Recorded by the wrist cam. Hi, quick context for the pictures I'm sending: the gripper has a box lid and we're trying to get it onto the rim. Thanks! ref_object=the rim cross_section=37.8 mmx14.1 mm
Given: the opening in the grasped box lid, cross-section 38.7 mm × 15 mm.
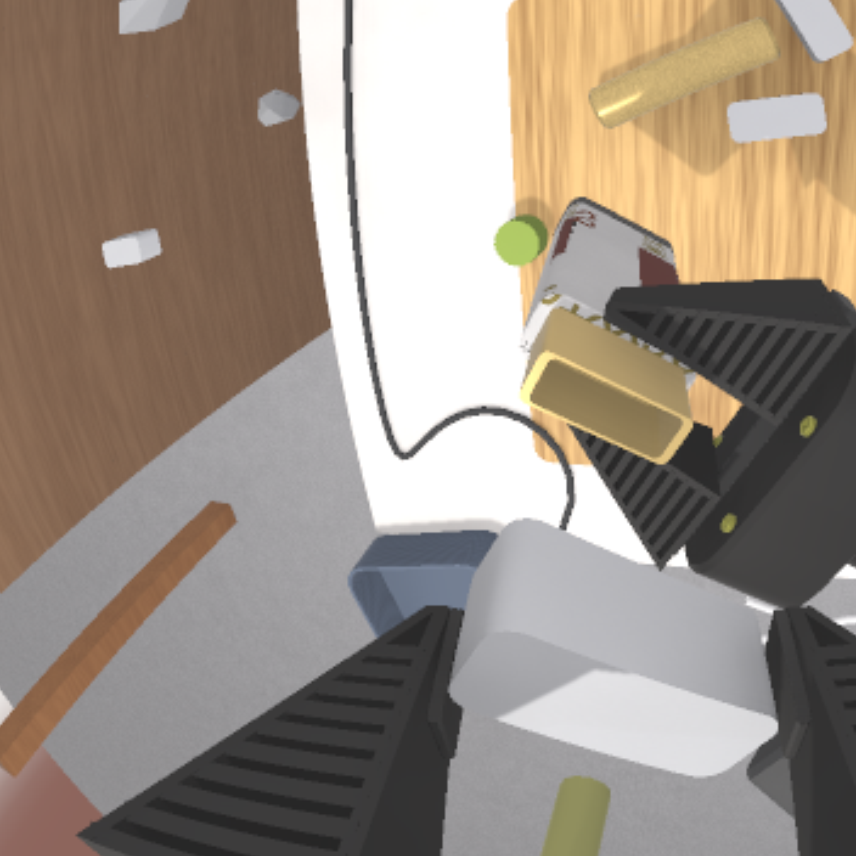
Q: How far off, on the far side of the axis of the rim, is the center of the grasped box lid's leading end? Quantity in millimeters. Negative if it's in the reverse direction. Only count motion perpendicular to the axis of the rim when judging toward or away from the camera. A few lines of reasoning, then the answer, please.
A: Leading end at (619, 605), rim at (606, 410)
Gap along the axis ≈ 59.6 mm
Pushed straight on, it lands at (620, 398)
Its miss has a component of 13.1 px nearer to the camera
Scale that way ≈ 3.93 px/mm
Offset = 13.1 / 3.93 = 3.3 mm
So: -3.3
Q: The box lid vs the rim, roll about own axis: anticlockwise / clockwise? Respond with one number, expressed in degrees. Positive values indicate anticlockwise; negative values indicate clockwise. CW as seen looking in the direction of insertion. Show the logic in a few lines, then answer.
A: Across its leading end, its midline runs from (487, 551) to (733, 648)
Matched to the rim, that would run from (486, 554) to (735, 645)
So it's rolled about 2° clockwise
So: -2
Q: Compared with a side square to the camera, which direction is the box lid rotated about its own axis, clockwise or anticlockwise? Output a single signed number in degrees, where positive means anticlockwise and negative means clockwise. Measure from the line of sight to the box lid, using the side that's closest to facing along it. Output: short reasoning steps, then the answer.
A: Across its leading end, its midline runs from (487, 551) to (733, 648)
Square to the camera, that would run from (477, 602) to (760, 602)
So it's rolled about 31° clockwise
So: -31
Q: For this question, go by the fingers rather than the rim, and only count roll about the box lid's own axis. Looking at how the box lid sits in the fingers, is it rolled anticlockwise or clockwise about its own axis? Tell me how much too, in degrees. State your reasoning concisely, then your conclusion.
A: Across its leading end, its midline runs from (487, 551) to (733, 648)
Square in the fingers, that would run from (477, 602) to (760, 603)
So it's rolled about 30° clockwise
So: Clockwise, 30°
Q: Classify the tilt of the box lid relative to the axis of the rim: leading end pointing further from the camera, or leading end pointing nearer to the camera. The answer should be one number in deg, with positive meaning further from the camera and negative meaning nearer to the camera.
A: 0
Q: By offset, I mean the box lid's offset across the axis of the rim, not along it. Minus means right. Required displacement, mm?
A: 2.8 mm
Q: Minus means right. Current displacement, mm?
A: -2.8 mm
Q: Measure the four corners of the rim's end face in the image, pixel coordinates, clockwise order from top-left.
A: (543, 348), (696, 422), (664, 466), (515, 399)
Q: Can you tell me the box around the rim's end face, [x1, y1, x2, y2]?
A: [515, 348, 696, 466]
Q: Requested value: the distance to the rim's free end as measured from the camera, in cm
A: 14.9 cm
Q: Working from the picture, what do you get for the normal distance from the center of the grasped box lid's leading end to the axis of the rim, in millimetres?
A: 4.4 mm
